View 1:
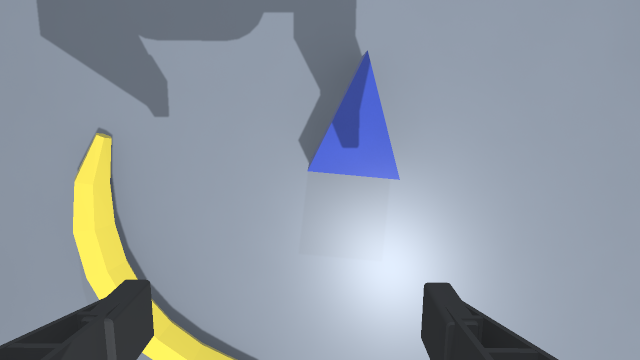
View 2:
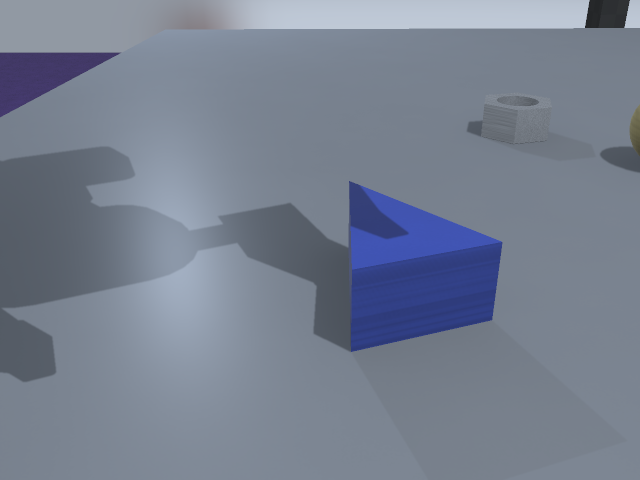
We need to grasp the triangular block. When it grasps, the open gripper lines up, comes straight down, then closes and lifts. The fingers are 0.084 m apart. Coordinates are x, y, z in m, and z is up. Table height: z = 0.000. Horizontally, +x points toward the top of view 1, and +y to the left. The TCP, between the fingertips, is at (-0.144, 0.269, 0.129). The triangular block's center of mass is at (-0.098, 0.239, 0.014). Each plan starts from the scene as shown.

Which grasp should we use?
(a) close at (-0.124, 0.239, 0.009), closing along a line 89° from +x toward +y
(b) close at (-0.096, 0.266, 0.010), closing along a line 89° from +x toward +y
(a)

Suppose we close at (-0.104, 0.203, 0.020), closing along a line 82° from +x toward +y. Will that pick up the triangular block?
No.

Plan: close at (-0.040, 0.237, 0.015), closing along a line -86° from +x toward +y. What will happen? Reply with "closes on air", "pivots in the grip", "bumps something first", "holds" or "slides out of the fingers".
closes on air

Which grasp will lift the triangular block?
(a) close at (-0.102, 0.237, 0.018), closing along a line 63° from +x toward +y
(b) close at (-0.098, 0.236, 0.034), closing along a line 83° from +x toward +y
(a)

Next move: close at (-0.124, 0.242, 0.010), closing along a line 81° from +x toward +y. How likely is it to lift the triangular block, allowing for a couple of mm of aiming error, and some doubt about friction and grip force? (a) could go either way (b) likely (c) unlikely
a
